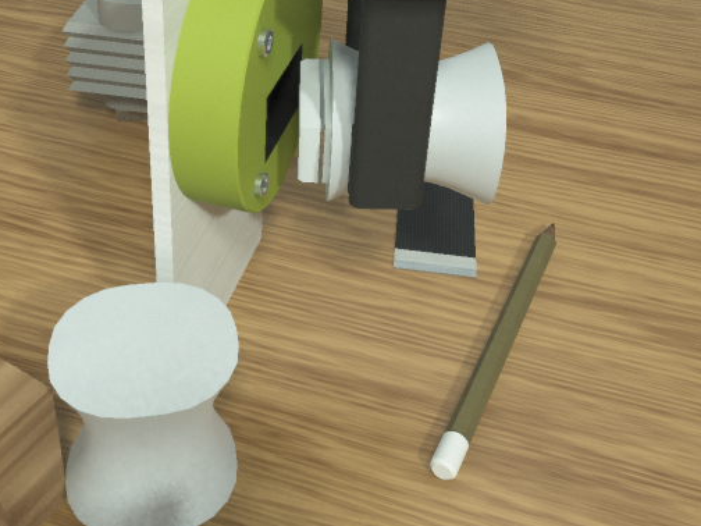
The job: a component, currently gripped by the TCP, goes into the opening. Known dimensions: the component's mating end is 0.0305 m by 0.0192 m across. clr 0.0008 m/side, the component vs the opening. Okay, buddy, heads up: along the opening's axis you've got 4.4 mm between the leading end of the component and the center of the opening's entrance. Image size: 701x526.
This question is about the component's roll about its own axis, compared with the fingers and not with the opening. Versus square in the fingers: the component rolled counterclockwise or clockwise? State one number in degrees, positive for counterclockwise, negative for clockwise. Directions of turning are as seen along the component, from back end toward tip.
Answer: 6
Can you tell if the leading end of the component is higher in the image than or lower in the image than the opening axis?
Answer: Lower
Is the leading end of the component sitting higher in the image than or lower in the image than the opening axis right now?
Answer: Lower
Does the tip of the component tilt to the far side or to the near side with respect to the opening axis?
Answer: Near side
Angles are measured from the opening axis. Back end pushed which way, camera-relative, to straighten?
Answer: Toward the camera.
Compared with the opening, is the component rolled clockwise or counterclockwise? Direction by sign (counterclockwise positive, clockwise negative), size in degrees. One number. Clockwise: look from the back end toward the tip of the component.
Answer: 6
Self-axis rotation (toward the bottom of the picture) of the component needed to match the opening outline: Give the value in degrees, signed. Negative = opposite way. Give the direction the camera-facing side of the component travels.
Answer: -6
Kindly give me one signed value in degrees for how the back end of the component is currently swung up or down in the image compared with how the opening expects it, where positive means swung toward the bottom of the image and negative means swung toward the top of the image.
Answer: -10°
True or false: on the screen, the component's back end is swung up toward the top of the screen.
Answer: True
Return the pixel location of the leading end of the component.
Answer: [299, 119]
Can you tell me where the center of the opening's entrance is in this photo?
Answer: [284, 101]
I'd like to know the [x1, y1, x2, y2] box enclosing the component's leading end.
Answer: [297, 61, 300, 179]
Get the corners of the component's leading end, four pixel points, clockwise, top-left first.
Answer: [300, 61], [299, 126], [297, 179], [298, 112]
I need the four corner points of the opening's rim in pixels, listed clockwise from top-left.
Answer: [302, 41], [299, 104], [264, 164], [266, 97]
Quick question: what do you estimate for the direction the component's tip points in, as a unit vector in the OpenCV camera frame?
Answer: [-1.00, -0.02, -0.04]
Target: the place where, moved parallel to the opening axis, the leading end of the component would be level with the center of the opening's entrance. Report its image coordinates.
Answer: [283, 115]
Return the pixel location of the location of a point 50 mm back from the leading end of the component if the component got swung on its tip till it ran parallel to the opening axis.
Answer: [479, 155]
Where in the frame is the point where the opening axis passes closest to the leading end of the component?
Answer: [299, 104]
